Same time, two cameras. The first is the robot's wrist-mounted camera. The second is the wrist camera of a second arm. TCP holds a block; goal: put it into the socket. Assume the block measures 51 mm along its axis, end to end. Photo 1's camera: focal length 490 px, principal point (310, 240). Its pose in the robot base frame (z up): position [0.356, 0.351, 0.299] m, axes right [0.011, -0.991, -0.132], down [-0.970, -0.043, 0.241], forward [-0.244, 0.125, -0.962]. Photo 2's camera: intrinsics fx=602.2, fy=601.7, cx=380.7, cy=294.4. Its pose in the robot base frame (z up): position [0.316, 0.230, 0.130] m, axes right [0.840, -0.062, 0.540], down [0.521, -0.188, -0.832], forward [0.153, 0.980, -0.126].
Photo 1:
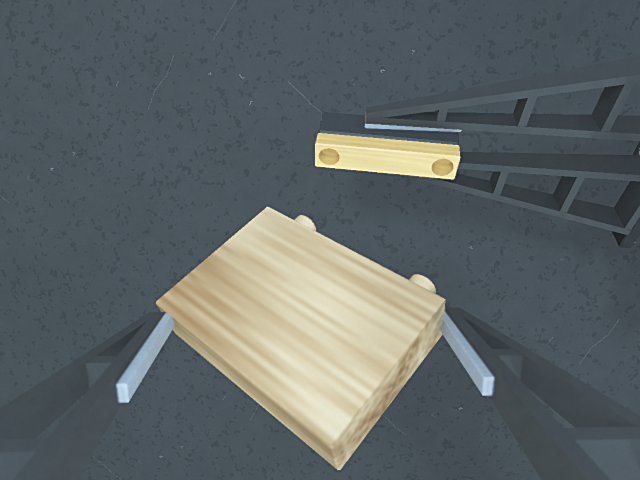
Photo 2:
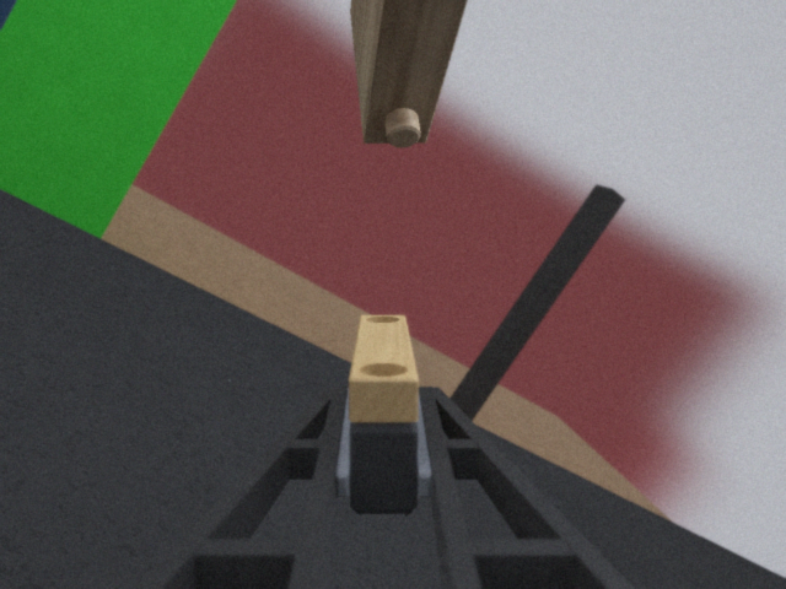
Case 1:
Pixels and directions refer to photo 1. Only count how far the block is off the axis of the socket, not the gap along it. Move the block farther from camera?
Yes
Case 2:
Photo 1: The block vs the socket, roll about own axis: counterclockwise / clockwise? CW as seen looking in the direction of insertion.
Counterclockwise
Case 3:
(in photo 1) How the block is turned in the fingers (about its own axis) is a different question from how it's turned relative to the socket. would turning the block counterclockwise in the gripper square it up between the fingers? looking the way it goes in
no
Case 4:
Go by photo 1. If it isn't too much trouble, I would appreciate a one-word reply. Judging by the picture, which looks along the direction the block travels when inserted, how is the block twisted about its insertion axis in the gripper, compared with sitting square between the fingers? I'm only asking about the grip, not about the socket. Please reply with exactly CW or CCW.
CCW
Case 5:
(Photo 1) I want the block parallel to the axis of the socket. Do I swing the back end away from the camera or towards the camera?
Towards
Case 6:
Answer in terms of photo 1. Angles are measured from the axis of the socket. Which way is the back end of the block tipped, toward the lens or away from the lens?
Away from the lens
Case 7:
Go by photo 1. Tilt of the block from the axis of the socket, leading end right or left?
Right
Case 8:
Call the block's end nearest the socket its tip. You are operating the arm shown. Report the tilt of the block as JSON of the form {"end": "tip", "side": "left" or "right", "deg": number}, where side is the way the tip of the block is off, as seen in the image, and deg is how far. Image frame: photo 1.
{"end": "tip", "side": "right", "deg": 32}
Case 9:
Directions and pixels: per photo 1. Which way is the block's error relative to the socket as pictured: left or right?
Left
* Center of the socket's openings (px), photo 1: (385, 162)
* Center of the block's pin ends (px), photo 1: (361, 251)
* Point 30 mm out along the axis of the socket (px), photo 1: (380, 216)
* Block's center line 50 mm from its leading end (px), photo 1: (242, 375)
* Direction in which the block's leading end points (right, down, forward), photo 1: [0.65, -0.62, 0.44]
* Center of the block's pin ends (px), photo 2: (420, 69)
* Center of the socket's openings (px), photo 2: (383, 340)
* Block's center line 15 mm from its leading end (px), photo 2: (411, 14)
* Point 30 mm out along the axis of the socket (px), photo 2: (383, 190)
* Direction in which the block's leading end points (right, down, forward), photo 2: [0.10, 0.92, -0.39]
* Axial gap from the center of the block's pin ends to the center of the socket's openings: 53.7 mm
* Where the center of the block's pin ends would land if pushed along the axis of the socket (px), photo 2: (417, 334)
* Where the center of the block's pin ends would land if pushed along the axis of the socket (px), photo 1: (373, 144)
